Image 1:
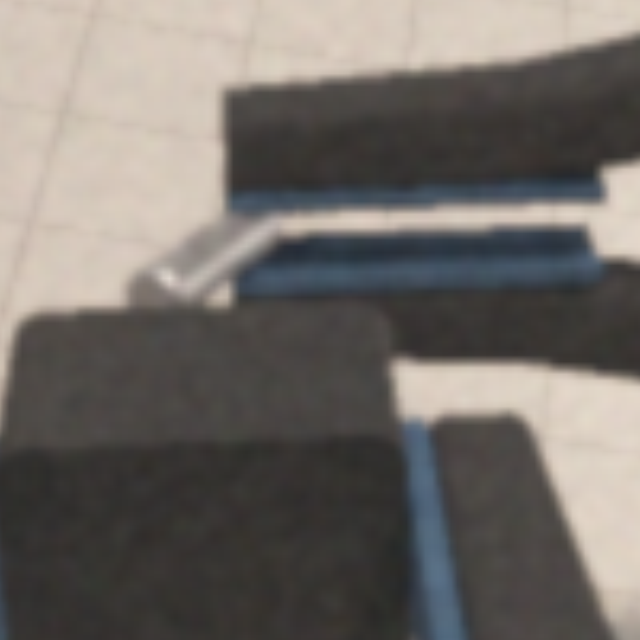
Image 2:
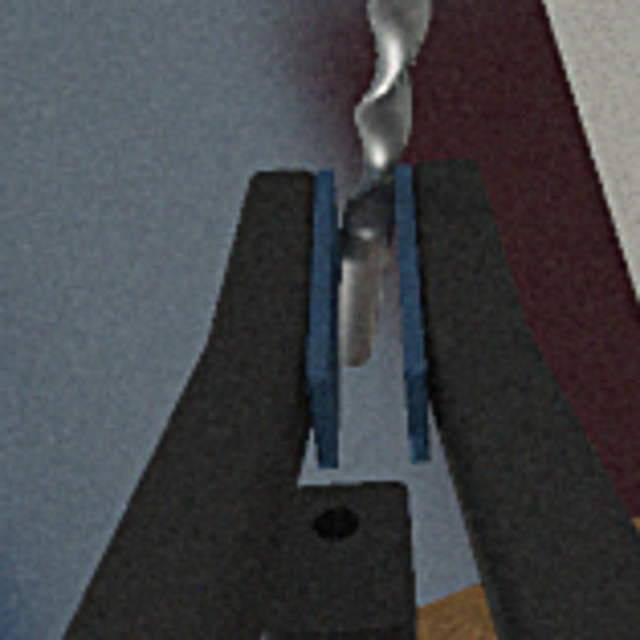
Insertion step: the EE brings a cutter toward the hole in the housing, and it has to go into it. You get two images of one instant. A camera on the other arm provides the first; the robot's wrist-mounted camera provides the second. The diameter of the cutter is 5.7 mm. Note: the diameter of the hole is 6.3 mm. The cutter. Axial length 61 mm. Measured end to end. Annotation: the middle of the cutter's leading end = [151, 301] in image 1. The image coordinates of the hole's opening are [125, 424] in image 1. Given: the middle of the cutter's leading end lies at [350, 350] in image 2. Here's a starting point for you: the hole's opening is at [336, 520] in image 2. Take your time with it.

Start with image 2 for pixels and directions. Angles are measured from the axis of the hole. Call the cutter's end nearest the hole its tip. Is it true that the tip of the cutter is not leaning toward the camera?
Yes

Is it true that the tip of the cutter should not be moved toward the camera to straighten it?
No

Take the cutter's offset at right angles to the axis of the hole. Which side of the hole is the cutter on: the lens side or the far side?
the lens side

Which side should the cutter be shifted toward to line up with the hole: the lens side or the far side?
the far side

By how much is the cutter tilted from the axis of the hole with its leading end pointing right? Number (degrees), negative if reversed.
-7

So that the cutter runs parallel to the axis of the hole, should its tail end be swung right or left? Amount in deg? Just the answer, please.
left, 7°

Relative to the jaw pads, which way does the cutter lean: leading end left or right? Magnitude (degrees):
left, 9°
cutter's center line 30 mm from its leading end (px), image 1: [264, 217]
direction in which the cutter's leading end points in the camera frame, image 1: [-0.28, 0.39, -0.88]
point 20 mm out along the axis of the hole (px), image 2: [322, 409]
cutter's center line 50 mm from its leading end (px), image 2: [391, 63]
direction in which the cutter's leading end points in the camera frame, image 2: [-0.14, 0.58, 0.81]
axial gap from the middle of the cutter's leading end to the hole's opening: 30 mm
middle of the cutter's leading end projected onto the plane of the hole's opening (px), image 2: [367, 523]
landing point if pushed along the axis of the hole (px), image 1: [142, 473]
